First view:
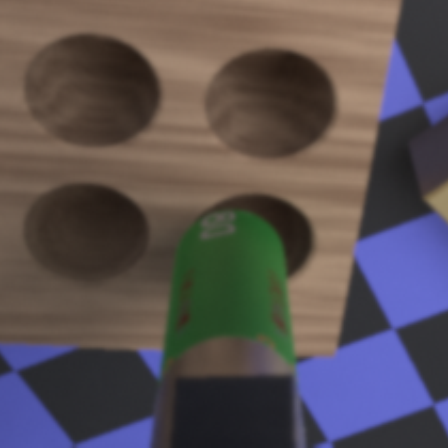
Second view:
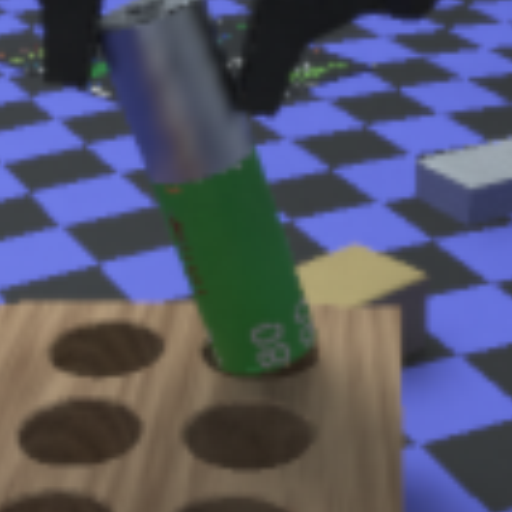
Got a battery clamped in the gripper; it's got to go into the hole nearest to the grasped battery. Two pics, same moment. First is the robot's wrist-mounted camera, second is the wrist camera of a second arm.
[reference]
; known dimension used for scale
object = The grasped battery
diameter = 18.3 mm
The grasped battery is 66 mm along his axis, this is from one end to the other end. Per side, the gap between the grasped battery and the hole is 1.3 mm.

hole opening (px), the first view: (252, 245)
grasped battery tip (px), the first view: (229, 260)
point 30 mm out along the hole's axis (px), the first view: (252, 397)
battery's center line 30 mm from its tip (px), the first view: (228, 368)
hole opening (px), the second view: (260, 349)
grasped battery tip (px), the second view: (267, 347)
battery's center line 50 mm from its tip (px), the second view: (176, 90)
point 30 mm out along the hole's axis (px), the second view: (257, 196)
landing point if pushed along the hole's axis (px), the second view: (267, 359)
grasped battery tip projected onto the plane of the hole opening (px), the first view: (230, 250)
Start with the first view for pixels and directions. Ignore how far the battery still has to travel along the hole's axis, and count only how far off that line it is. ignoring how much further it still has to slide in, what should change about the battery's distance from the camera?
make it closer
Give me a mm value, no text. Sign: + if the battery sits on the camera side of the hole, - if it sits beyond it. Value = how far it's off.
-1.1
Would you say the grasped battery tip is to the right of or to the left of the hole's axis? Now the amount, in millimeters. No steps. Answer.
left, 3.8 mm
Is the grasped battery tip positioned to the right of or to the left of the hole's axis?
left
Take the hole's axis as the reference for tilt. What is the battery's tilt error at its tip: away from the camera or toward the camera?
The tip is off by 15.6° away from the camera.
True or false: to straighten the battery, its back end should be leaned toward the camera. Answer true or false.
false
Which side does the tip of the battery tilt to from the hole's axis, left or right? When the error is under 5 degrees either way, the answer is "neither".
neither
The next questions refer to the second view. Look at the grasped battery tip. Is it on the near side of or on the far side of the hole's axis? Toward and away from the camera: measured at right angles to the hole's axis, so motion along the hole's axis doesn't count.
near side
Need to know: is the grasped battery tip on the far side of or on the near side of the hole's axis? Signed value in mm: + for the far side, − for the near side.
-3.8
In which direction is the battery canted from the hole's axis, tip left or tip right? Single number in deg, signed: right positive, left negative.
15.6
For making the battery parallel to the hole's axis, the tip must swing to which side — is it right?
no
